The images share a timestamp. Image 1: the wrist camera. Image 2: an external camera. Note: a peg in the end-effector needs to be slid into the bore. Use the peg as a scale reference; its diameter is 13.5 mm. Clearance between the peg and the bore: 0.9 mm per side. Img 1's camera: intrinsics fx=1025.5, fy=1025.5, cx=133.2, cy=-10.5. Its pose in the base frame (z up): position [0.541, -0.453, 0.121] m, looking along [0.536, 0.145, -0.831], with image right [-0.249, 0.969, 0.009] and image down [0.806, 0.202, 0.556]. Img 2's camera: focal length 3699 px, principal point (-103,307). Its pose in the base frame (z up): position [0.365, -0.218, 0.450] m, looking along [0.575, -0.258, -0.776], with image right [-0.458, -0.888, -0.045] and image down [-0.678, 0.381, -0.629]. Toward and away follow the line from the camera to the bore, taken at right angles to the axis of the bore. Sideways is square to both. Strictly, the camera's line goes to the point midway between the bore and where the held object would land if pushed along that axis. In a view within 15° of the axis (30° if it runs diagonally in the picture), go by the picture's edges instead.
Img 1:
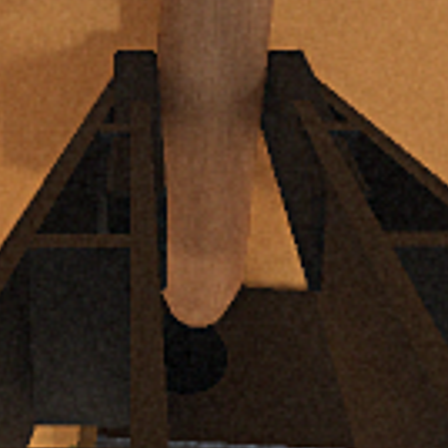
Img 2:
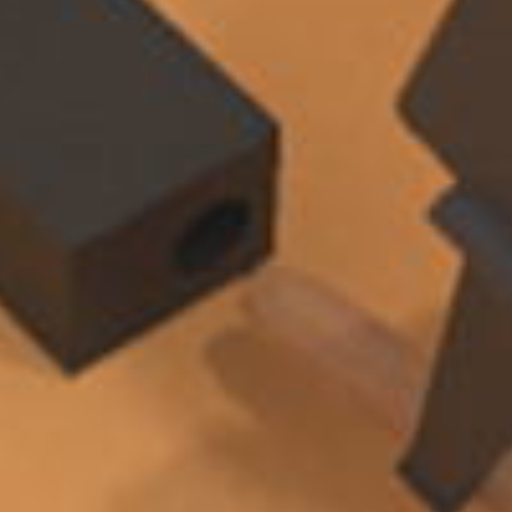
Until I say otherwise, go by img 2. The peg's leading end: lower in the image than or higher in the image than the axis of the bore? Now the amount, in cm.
0.09 cm lower
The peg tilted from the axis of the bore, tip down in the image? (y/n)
Yes
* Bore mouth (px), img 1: (180,352)
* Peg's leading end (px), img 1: (197,301)
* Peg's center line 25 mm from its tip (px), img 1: (203,194)
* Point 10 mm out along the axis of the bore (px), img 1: (189,312)
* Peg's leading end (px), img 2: (260,289)
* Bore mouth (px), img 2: (212,235)
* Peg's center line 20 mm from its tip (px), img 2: (356,357)
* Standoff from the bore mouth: 1.24 cm
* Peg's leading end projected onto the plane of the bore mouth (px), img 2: (208,239)
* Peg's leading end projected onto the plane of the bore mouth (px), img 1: (186,351)
